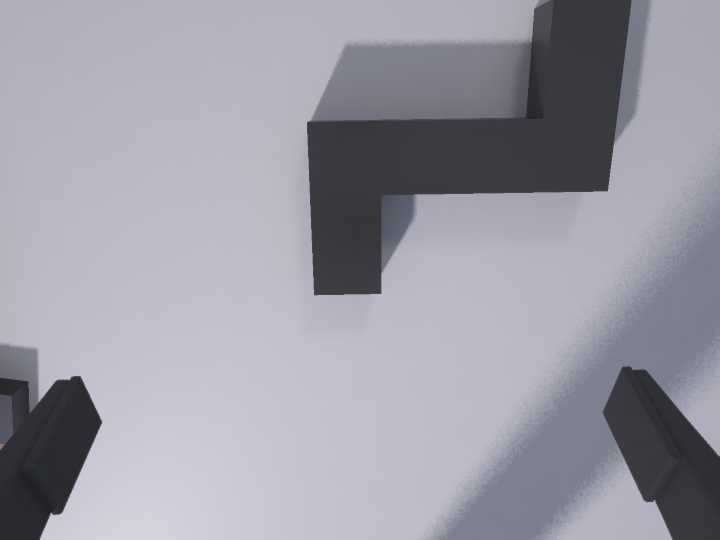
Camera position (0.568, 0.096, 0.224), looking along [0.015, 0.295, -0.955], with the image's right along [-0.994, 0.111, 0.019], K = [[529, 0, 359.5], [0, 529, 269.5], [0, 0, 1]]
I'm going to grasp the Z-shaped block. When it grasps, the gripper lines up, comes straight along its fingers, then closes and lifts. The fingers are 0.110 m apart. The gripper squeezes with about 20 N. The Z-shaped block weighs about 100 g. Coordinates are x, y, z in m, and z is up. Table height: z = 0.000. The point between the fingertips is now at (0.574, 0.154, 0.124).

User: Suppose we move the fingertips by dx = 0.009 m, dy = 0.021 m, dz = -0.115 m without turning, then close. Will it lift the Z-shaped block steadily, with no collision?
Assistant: No.

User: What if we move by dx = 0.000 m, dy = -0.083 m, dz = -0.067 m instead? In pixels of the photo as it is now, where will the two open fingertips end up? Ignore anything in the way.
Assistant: (125, 19) and (509, 16)

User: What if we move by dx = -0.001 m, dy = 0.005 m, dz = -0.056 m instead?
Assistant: (181, 319) and (529, 313)

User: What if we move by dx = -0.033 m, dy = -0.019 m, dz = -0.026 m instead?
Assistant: (252, 260) and (695, 254)

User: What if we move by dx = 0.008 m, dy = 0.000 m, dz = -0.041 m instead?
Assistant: (133, 325) and (517, 319)

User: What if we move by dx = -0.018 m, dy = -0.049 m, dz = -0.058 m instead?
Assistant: (205, 136) and (584, 132)

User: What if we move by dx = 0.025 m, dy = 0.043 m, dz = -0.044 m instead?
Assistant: (114, 452) and (463, 445)
